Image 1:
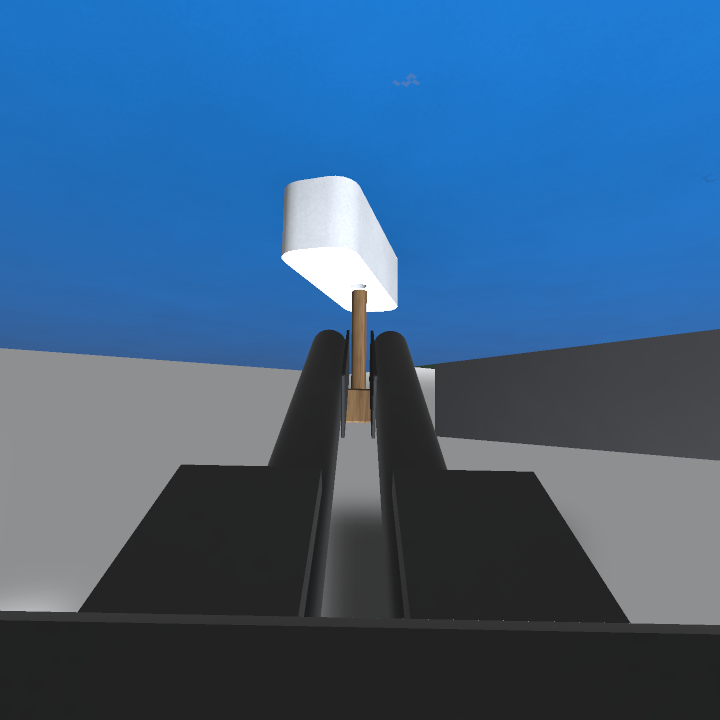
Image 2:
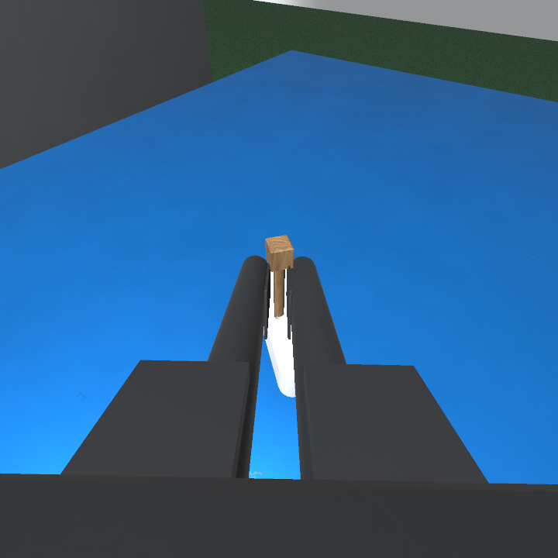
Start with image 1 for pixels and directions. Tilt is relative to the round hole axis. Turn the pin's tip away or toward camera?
away
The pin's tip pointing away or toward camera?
toward
